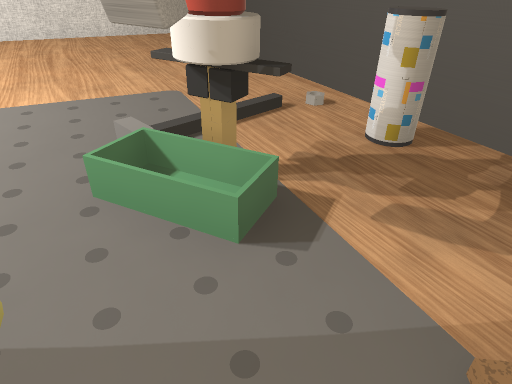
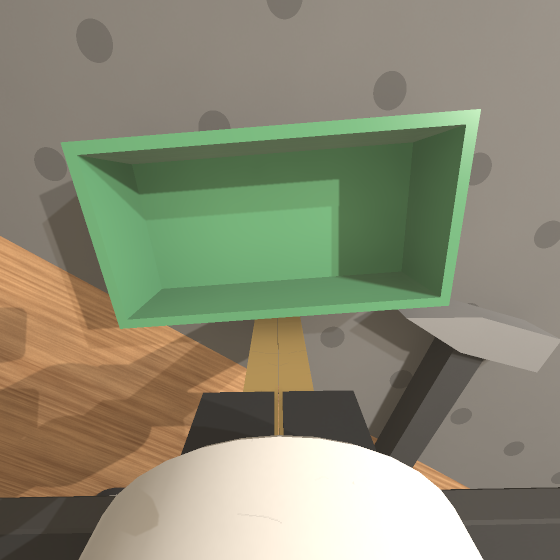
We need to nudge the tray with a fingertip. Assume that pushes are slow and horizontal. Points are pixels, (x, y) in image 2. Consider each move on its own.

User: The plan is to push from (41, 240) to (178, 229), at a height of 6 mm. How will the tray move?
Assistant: It slides along with almost no turn.

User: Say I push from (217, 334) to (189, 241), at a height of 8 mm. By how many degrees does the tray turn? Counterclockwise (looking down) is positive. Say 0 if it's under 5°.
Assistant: -26
